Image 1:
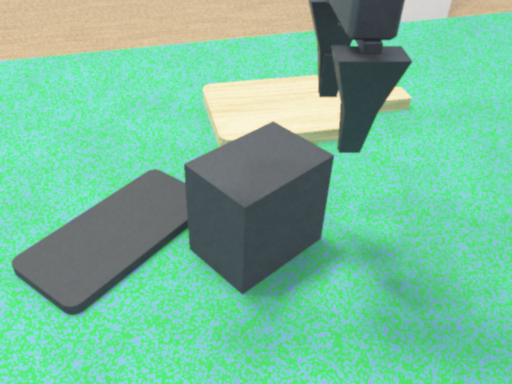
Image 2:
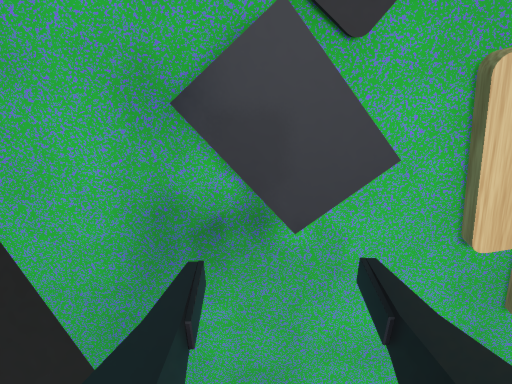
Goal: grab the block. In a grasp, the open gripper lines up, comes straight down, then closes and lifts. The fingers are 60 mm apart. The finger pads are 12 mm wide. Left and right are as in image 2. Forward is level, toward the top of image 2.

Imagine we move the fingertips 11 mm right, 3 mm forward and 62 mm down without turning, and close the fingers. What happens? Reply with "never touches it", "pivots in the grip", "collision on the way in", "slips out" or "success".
slips out

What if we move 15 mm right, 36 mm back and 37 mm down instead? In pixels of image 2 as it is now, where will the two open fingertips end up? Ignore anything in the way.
(245, 280) and (356, 277)

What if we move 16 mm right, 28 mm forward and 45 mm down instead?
(247, 164) and (372, 162)

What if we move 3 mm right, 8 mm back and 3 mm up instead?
(213, 293) and (364, 290)

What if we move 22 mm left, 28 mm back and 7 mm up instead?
(153, 337) and (299, 334)
